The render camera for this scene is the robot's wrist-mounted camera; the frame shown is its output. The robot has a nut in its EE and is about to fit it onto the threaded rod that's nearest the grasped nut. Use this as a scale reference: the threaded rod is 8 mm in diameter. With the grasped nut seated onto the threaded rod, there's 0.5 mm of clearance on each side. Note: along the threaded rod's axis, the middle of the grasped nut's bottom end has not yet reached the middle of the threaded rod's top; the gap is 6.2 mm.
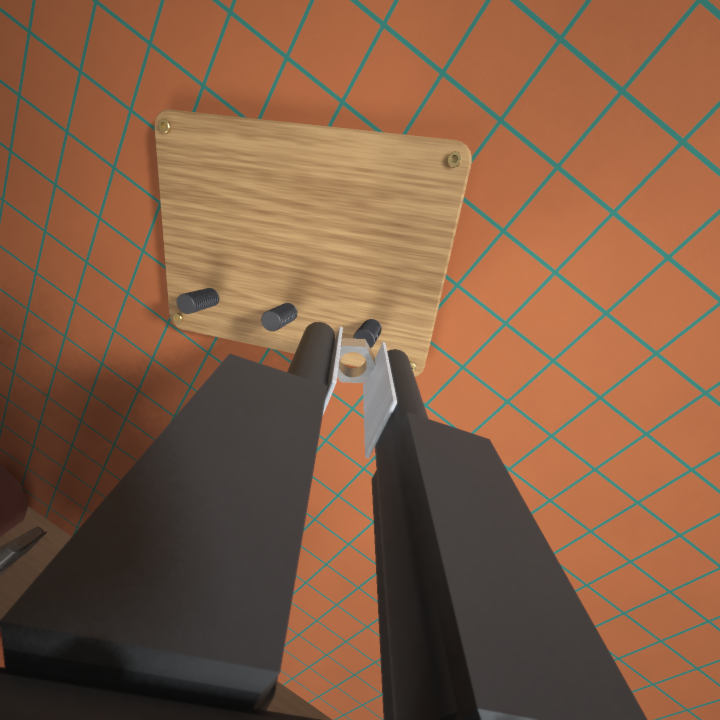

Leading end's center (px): [353, 356]
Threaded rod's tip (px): [363, 340]
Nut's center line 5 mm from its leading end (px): [352, 362]
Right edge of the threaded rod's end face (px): [374, 341]
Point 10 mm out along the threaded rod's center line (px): [357, 349]
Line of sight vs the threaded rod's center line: 21°
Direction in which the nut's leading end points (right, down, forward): [-0.01, -0.42, 0.91]
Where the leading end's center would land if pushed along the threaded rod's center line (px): [357, 350]
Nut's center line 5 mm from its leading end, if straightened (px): [349, 361]
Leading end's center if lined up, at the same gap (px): [359, 345]

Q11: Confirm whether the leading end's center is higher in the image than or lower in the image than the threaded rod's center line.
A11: Lower

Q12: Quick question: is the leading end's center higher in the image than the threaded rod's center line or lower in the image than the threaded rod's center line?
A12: Lower

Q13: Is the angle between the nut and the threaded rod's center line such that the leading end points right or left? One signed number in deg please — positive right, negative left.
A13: -13

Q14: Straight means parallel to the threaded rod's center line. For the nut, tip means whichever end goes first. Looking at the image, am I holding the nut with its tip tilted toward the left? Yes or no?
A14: Yes

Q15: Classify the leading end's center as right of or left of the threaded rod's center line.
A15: Left

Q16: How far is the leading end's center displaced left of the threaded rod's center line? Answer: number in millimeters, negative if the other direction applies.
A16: 2.3

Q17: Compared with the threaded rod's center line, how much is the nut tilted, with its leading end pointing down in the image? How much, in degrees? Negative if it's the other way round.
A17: -4
